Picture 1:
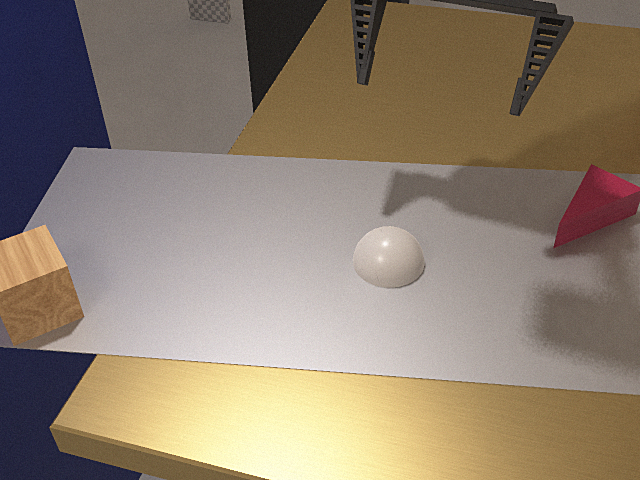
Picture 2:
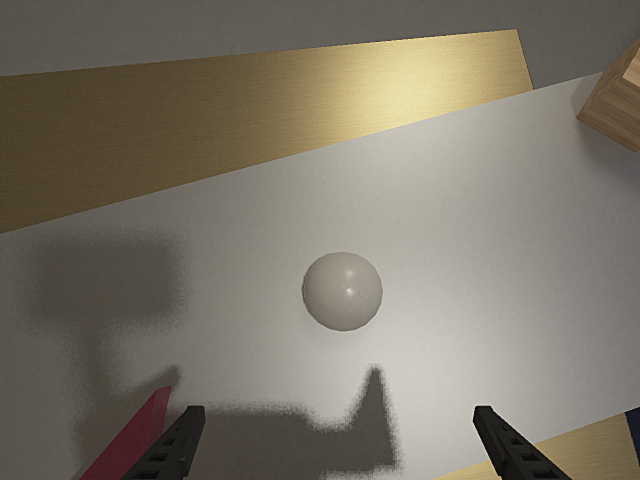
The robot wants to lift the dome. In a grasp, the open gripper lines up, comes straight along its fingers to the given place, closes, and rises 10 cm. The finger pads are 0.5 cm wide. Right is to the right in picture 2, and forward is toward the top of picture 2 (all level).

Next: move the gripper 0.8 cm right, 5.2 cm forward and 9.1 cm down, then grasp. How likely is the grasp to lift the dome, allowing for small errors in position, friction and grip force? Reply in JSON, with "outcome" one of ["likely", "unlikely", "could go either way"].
{"outcome": "could go either way"}

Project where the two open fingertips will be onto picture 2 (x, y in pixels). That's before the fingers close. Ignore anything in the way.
(261, 300) and (423, 300)

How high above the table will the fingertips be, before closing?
1.1 cm
